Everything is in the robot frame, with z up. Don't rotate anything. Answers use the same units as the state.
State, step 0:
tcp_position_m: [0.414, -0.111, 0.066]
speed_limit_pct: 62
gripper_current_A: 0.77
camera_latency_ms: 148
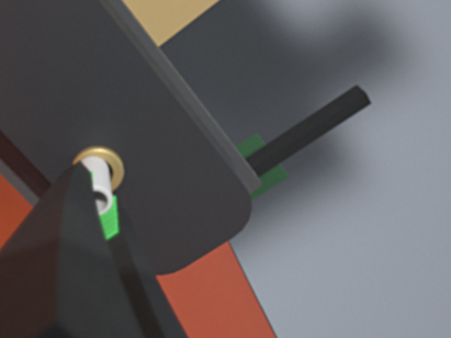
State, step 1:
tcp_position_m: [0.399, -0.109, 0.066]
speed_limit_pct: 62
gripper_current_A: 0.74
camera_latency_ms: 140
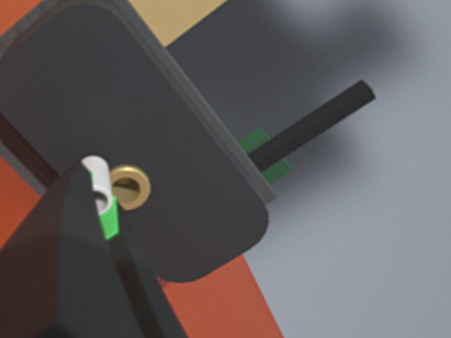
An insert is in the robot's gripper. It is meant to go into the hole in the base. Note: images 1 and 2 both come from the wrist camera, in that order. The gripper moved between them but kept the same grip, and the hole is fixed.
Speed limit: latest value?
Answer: 62%
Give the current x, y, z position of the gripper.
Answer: [0.399, -0.109, 0.066]
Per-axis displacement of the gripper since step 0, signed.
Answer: [-0.015, 0.002, 0.000]
